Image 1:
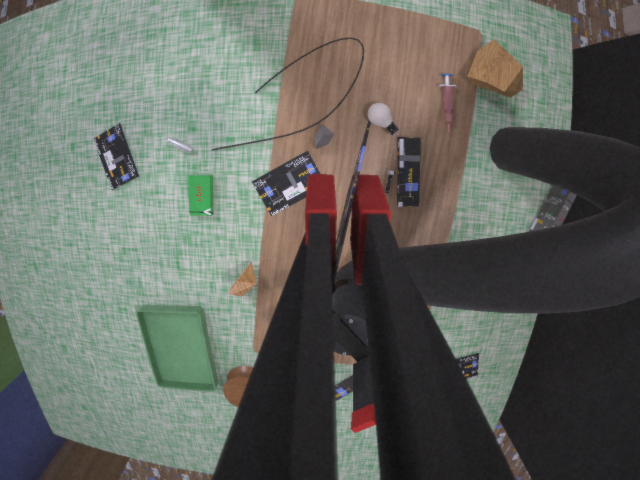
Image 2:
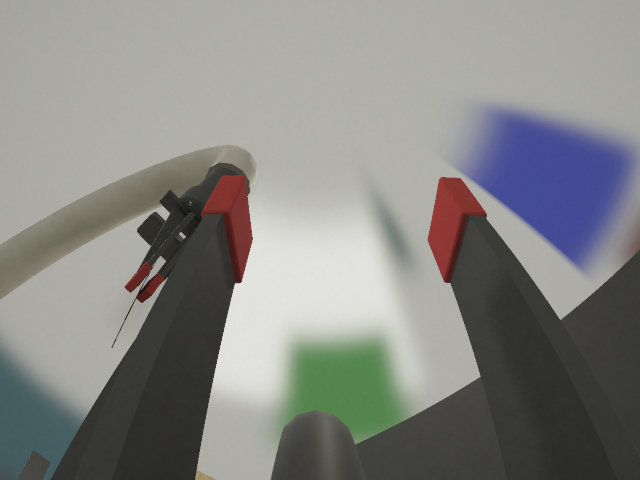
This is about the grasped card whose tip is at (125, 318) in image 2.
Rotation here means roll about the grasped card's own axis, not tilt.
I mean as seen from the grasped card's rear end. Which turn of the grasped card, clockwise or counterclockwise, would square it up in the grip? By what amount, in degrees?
13 degrees counterclockwise
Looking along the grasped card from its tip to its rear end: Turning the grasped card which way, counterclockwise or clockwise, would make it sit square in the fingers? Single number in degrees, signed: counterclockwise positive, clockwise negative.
-13
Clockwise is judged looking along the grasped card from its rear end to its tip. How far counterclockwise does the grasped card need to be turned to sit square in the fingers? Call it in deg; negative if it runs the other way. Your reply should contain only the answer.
13
